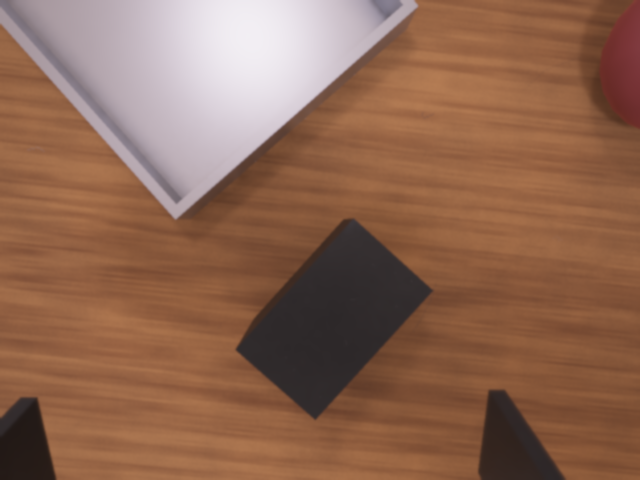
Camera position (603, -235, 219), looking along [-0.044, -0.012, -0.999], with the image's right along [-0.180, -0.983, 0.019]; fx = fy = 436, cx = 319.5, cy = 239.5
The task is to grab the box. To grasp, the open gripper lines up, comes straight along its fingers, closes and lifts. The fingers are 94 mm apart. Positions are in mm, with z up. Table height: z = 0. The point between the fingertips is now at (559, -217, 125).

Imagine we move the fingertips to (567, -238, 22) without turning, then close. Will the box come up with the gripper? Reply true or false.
true
